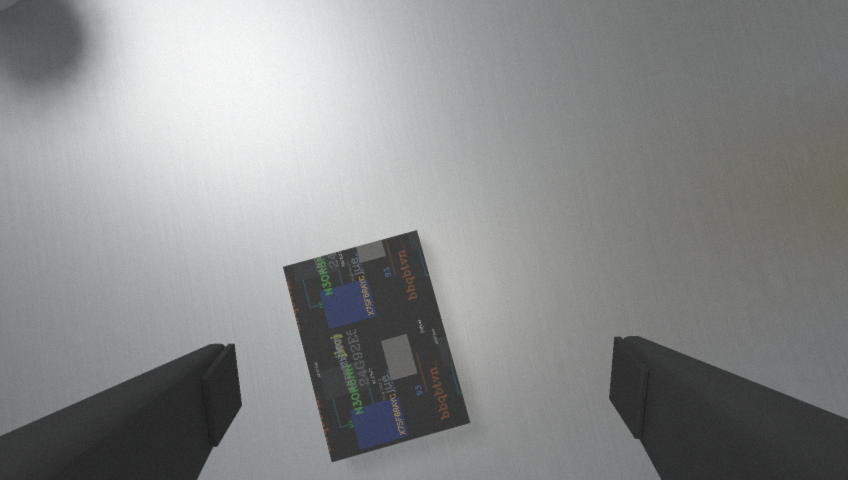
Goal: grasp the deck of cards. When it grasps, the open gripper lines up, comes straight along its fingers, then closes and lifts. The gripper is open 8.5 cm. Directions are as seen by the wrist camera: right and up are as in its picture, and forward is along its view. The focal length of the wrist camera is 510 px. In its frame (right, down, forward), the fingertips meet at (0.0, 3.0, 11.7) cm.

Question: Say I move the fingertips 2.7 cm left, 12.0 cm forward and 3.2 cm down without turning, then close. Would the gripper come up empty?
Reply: Yes

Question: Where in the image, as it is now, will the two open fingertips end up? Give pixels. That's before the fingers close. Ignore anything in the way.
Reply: (273, 376) and (457, 372)

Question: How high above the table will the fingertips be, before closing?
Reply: 0.6 cm

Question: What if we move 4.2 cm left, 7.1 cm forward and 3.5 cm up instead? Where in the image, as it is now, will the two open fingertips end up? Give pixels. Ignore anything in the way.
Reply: (194, 227) and (425, 223)

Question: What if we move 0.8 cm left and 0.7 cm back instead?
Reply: (190, 382) and (584, 374)
